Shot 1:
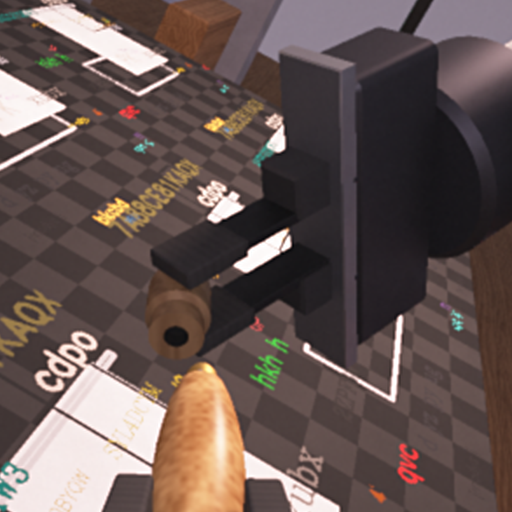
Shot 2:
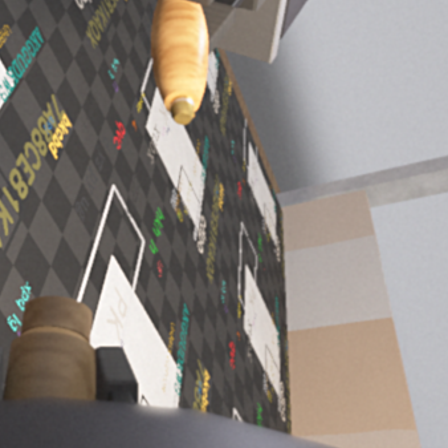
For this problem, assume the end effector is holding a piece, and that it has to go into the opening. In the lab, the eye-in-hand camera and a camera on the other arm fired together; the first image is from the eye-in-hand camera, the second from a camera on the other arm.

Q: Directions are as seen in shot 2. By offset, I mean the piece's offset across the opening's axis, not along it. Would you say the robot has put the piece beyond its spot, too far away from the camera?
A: No

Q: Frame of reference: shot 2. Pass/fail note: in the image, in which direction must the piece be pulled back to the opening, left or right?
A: Left
